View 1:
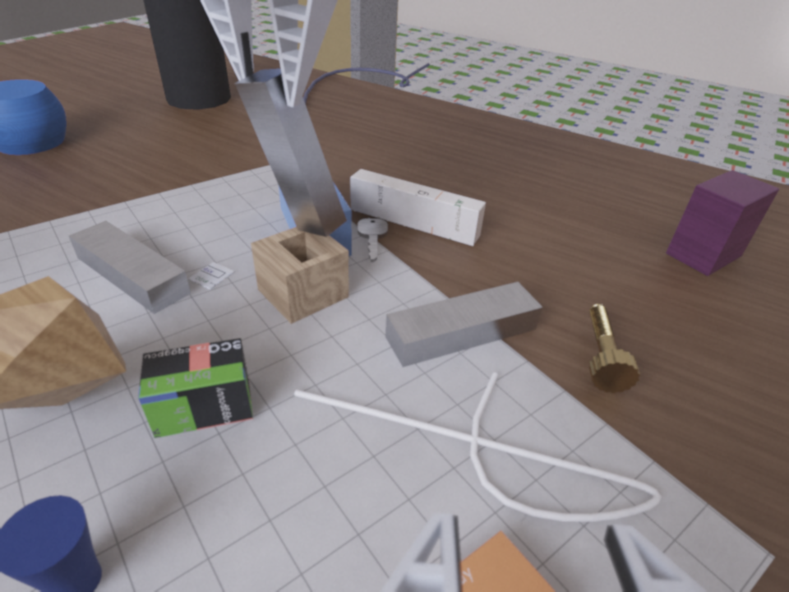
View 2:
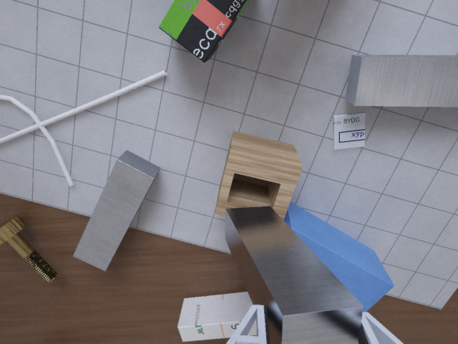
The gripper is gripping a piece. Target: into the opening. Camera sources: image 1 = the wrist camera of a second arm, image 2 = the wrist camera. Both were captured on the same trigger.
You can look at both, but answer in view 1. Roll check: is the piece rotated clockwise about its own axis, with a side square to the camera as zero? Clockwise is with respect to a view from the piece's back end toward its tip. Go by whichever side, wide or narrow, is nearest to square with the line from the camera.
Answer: No
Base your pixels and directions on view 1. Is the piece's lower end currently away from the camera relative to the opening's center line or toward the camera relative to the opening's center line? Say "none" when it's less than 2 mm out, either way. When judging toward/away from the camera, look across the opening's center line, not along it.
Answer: Away
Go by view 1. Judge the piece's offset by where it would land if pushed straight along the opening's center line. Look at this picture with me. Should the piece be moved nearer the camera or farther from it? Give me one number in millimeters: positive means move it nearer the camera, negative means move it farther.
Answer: +7.3 mm
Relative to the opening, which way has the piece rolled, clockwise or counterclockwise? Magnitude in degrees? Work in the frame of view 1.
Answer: Counterclockwise, 12 degrees
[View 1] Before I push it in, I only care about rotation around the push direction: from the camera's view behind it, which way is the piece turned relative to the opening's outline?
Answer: Counterclockwise
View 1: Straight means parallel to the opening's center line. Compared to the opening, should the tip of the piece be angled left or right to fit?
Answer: Left.
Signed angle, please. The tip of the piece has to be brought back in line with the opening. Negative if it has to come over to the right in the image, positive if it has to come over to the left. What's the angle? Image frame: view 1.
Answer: 17°
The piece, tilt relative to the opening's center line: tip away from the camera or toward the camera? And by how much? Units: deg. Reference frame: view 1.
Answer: Toward, 4 degrees
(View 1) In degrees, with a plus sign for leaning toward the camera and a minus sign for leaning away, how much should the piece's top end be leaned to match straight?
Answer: +4°
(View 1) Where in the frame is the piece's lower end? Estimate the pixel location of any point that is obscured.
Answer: (322, 225)
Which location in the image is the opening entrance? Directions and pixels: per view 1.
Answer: (303, 246)
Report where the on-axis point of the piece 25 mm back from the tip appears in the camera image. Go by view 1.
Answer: (307, 189)
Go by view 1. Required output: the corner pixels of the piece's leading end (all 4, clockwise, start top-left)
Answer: (297, 230), (318, 215), (347, 220), (326, 237)
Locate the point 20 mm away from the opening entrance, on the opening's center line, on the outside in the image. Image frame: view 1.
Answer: (301, 218)
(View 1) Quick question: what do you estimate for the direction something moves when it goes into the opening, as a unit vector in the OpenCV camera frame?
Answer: [-0.04, 0.77, 0.63]
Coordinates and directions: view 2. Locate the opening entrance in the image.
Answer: (253, 193)
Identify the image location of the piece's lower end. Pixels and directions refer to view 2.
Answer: (247, 222)
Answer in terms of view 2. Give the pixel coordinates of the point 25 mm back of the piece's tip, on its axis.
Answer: (260, 241)
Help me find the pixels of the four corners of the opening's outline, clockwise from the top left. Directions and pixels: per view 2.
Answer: (234, 172), (280, 183), (271, 212), (226, 202)
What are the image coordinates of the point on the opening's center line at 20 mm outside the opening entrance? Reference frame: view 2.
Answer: (253, 210)
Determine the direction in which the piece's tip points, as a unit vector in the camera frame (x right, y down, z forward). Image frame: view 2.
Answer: [-0.19, -0.24, 0.95]
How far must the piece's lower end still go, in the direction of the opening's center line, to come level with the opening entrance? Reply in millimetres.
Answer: 9.8 mm
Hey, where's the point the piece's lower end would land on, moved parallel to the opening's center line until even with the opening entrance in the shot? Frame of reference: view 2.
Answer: (247, 213)
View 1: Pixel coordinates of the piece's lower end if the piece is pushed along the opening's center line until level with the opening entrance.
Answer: (322, 239)
